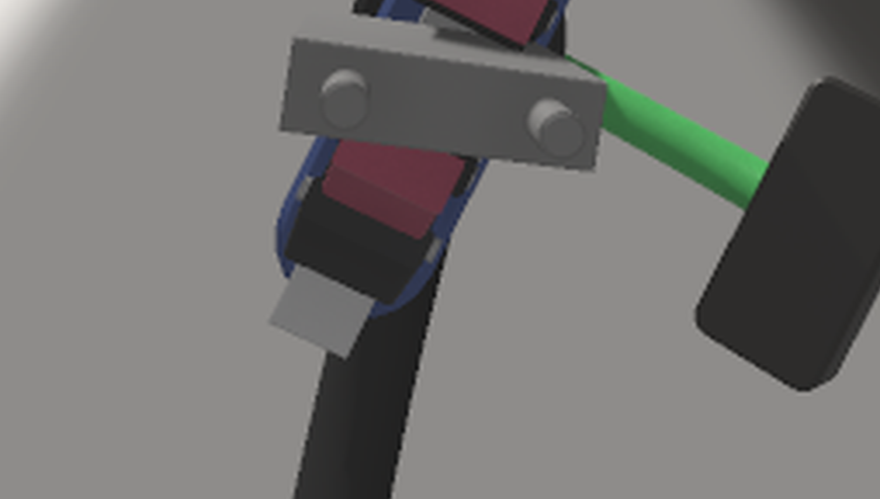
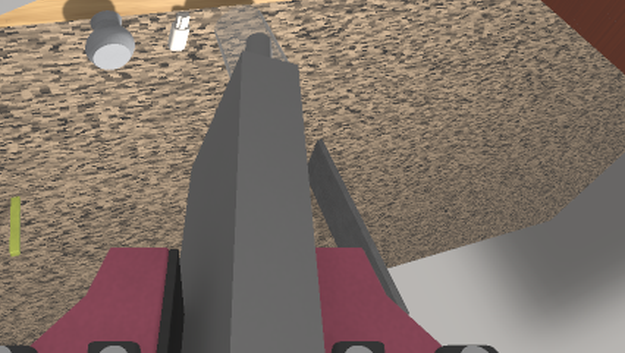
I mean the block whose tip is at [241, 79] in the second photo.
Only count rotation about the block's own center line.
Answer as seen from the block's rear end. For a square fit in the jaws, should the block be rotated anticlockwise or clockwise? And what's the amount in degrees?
17° anticlockwise
